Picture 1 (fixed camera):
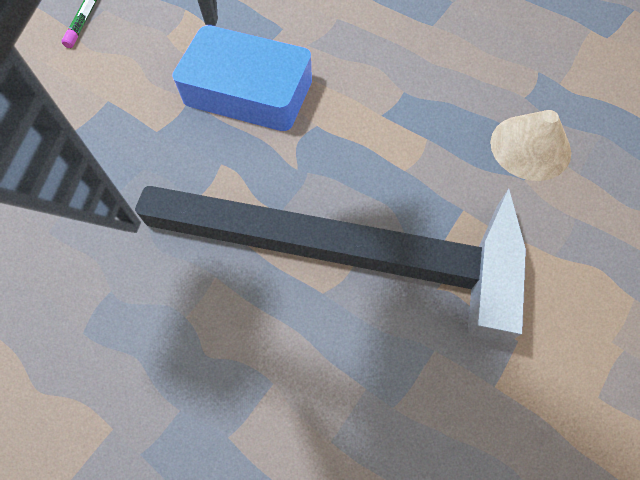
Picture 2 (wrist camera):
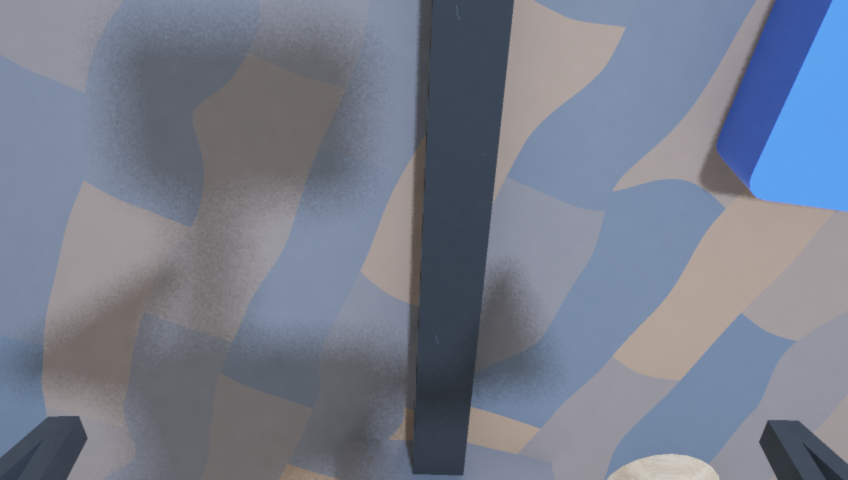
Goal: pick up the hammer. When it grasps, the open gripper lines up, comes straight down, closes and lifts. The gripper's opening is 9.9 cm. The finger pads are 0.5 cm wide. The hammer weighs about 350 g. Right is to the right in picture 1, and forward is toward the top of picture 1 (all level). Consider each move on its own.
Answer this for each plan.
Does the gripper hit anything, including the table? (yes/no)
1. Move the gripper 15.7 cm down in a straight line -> yes
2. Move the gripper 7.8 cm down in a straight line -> no
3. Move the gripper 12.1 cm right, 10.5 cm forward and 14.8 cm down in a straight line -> yes
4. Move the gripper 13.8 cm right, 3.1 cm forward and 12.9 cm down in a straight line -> yes
